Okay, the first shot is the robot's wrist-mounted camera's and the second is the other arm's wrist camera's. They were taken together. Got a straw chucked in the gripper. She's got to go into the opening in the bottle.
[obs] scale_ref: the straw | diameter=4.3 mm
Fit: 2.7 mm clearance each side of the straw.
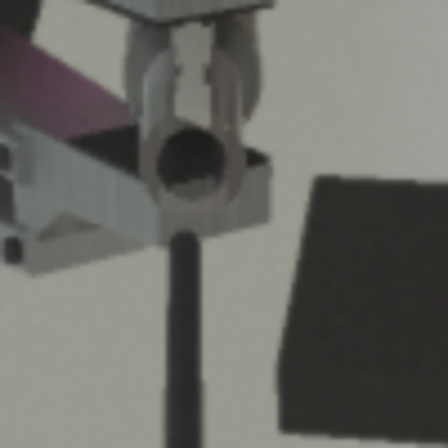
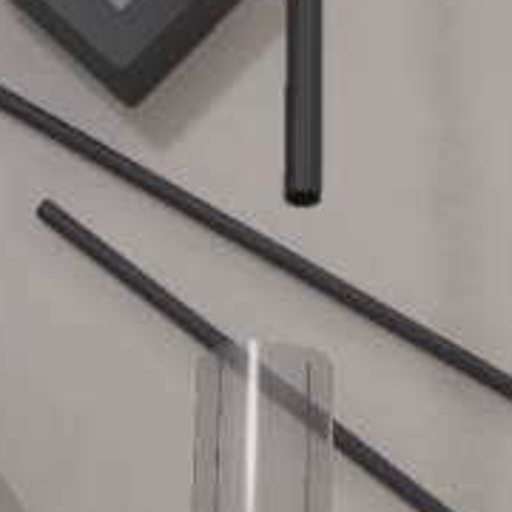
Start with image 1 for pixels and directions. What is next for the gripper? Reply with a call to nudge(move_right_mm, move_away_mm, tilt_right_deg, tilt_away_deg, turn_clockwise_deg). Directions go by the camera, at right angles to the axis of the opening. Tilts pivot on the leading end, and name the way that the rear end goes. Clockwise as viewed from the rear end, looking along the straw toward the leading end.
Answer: nudge(1.0, -3.9, 0, 0, 0)
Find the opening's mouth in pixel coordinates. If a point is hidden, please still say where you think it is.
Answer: (192, 164)
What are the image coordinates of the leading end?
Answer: (184, 246)
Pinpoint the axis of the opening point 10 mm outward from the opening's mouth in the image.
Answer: (192, 190)
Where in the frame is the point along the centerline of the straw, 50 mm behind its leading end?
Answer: (183, 417)
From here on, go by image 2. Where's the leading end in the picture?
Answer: (302, 198)
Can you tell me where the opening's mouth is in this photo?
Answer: (264, 365)
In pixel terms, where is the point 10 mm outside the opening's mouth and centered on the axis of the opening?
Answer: (266, 279)
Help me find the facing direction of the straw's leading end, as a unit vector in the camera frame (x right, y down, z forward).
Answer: [-0.02, 0.97, -0.26]
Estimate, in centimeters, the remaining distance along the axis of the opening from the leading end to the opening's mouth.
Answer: 1.94 cm
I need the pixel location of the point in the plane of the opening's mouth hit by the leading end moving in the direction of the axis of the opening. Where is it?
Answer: (300, 363)
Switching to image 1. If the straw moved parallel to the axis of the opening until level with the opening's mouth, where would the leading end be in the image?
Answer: (185, 193)
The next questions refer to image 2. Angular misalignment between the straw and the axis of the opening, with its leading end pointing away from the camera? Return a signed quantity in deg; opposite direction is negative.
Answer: 0.0
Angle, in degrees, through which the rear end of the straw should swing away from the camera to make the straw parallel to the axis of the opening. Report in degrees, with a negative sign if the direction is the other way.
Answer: 0.0
